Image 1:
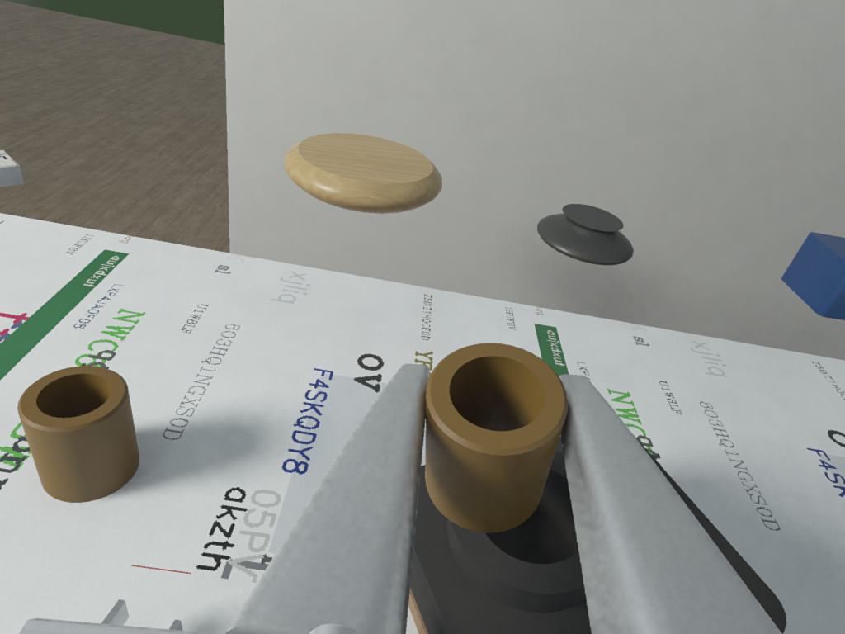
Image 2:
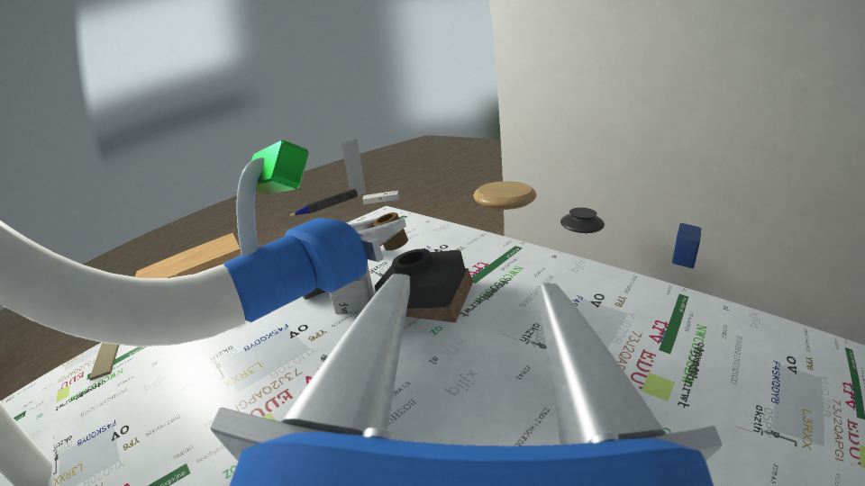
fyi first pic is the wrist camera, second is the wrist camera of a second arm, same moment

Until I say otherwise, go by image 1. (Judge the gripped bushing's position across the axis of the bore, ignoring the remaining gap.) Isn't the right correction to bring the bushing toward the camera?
No
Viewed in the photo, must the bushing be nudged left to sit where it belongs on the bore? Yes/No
No
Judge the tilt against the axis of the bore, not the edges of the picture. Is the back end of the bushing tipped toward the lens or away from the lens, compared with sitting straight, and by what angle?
Toward the lens, 6°
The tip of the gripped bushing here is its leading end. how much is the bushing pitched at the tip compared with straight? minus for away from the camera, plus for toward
-6°
